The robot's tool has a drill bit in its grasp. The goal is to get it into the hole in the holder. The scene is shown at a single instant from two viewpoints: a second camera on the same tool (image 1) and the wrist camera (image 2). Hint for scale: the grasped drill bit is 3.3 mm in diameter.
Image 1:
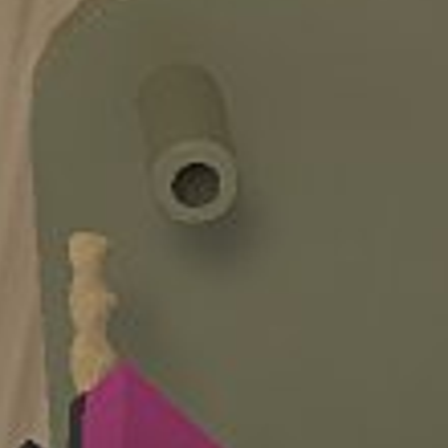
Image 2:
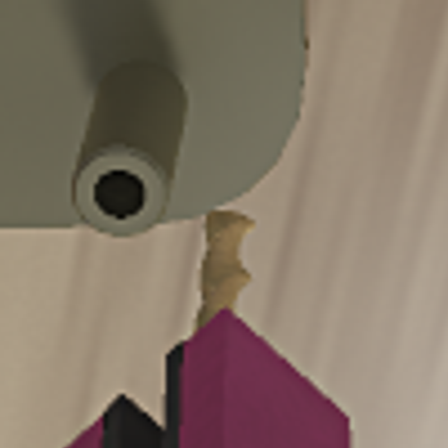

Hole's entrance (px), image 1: [196, 185]
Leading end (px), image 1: [92, 243]
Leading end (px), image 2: [230, 221]
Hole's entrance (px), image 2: [119, 194]
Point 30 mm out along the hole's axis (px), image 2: [69, 405]
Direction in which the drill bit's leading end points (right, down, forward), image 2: [0.06, -0.41, 0.91]
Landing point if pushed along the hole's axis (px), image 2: [236, 179]
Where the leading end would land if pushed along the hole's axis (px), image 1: [88, 204]
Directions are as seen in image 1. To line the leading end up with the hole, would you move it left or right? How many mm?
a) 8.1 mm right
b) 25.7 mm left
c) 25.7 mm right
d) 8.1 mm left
a
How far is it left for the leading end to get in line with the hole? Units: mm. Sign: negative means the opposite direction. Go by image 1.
-8.1
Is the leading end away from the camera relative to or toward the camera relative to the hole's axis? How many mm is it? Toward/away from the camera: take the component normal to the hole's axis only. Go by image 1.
Away, 0.2 mm
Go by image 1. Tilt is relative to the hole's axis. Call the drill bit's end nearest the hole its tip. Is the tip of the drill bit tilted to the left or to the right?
The tip is tilted to the right.
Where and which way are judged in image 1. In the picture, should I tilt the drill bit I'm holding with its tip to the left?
Yes
